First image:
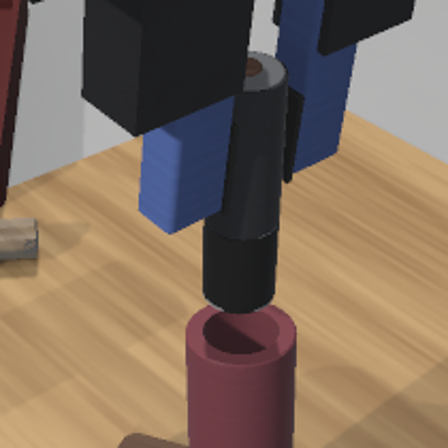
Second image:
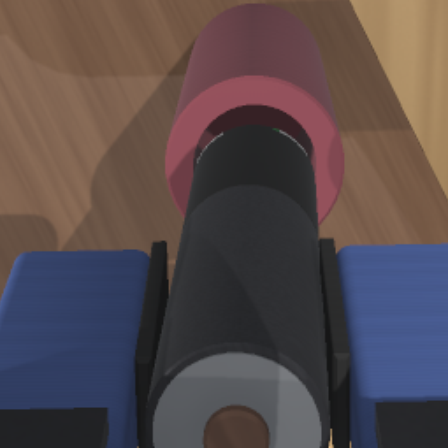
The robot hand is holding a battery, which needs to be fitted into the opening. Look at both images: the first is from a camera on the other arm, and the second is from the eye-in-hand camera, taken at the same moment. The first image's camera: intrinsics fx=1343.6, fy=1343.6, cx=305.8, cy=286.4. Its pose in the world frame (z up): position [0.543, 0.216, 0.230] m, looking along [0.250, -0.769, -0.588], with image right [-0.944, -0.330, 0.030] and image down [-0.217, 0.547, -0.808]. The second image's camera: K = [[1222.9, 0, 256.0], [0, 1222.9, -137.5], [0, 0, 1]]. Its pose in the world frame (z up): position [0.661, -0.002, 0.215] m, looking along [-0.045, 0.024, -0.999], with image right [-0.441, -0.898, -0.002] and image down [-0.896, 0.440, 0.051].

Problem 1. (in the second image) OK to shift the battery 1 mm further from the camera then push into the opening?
No. Tilt the battery's back end 4 degrees nearer to the camera, pivoting on its leading end. Then make that move, and push it straight in.
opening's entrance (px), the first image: (241, 330)
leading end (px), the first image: (238, 291)
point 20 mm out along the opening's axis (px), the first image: (241, 247)
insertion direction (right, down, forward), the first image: [-0.03, 0.81, 0.59]
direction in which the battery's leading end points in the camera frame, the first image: [-0.06, 0.77, 0.64]
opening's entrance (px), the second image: (254, 165)
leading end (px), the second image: (254, 182)
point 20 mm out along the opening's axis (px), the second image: (254, 220)
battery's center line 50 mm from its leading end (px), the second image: (236, 433)
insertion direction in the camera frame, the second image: [0.00, -0.05, 1.00]
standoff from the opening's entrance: 9 mm
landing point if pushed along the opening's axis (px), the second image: (254, 159)
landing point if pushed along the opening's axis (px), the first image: (238, 328)

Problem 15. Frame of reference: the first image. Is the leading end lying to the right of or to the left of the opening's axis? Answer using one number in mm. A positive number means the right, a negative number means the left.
-1
